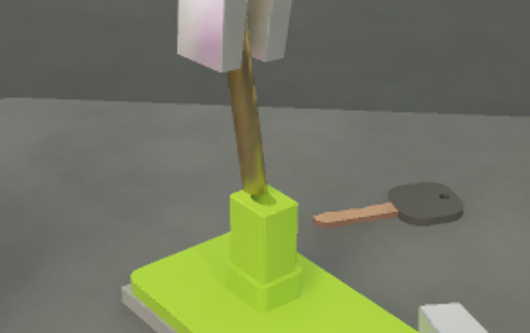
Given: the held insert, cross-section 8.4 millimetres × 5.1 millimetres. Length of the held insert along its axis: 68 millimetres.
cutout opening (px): (263, 198)
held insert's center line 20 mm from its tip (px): (247, 131)
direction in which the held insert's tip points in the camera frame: [0.13, 0.81, 0.58]
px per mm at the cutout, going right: 3.4
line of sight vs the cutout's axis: 61°
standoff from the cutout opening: 0.5 mm
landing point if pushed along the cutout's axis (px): (255, 191)

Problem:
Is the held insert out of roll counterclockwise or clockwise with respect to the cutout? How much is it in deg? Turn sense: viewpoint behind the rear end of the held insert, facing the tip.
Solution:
Hard to tell from this view: probably between 6° counterclockwise and 36° counterclockwise. I'd look again from closer, or from another side.

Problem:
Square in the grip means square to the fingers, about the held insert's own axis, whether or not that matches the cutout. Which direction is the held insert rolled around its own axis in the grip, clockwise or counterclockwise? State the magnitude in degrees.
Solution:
Can't tell exactly from this view: probably between 5° counterclockwise and 35° counterclockwise. A closer look or another angle would help.

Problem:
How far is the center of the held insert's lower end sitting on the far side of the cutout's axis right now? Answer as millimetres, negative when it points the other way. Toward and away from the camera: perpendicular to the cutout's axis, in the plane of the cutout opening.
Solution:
4.1

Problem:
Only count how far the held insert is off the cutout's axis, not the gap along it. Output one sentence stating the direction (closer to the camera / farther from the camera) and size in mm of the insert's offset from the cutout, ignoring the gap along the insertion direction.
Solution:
The insert is 4.1 mm farther from the camera.

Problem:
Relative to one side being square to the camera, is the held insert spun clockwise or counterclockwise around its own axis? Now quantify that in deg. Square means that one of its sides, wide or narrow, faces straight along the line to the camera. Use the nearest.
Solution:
Can't tell exactly from this view: probably between 40° clockwise and 9° clockwise. I'd look again from closer, or from another side.
